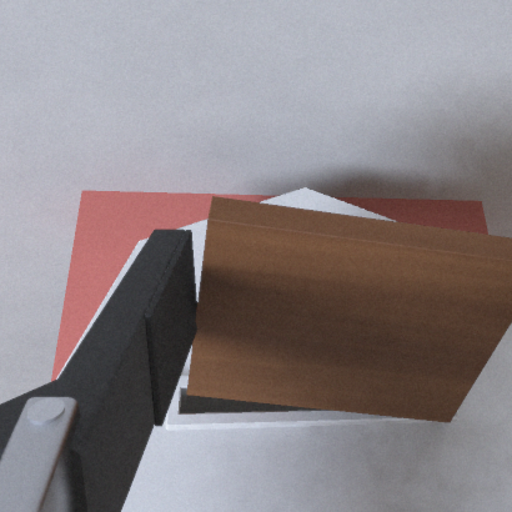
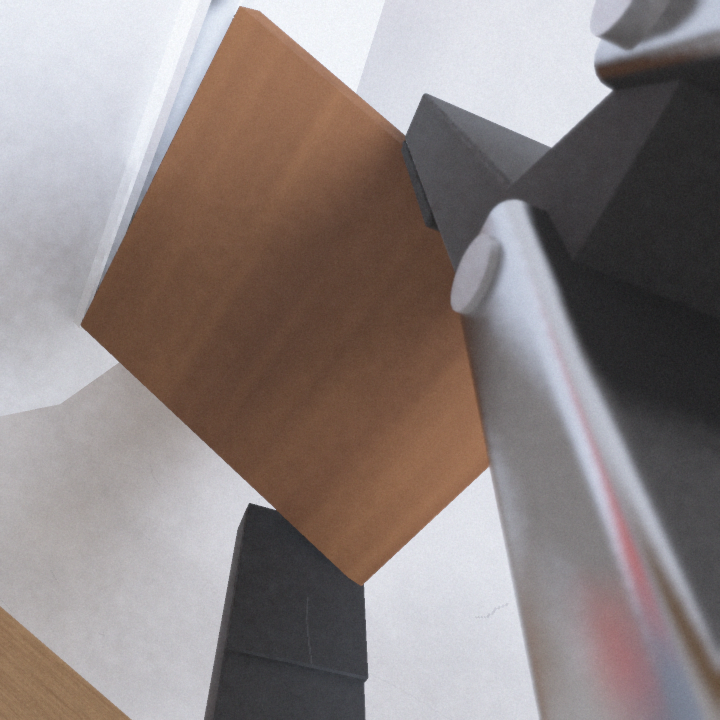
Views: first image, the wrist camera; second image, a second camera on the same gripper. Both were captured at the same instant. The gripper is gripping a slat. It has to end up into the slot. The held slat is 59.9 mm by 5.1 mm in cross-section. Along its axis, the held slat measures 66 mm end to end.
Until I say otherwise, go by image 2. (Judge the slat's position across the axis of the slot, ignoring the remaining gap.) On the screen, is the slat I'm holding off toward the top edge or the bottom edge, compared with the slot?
bottom
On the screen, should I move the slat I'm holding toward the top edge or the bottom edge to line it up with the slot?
top
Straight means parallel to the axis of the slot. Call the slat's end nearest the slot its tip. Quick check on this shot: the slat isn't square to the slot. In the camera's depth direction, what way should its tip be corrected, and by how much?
Away from the camera, 3°
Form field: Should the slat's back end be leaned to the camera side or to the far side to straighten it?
The back end should be leaned 3° to the camera side.
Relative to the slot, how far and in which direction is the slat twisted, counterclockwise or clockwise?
It's twisted 7° clockwise.
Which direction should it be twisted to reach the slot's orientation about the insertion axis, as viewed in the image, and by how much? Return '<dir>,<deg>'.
counterclockwise,7
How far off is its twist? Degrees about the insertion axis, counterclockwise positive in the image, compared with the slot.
-7
